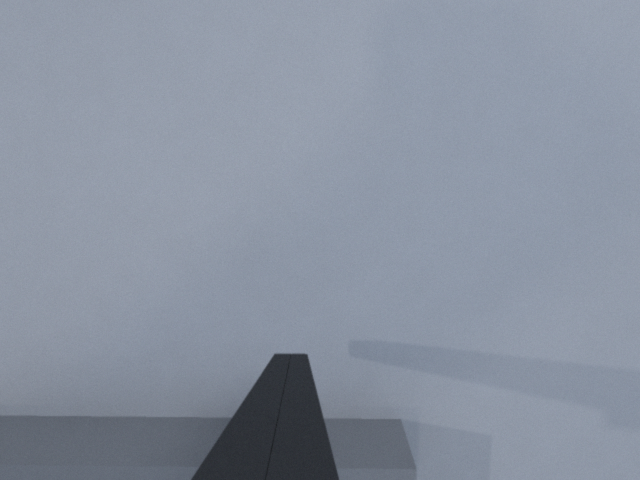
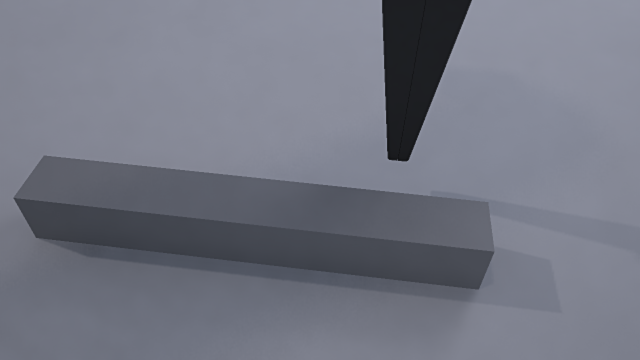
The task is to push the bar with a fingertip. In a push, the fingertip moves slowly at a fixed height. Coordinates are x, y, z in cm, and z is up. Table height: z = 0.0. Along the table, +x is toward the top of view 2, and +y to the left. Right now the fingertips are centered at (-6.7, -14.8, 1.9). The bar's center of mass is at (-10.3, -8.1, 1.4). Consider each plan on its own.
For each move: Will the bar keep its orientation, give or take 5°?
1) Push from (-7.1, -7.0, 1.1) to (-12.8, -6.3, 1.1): No.
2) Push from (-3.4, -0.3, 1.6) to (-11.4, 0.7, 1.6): No.
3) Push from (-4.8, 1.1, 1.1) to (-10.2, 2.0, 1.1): No.
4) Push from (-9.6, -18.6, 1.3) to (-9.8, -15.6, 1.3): Yes.
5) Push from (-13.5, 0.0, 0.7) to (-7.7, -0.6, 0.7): No.
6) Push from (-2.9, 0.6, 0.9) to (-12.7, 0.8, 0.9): No.
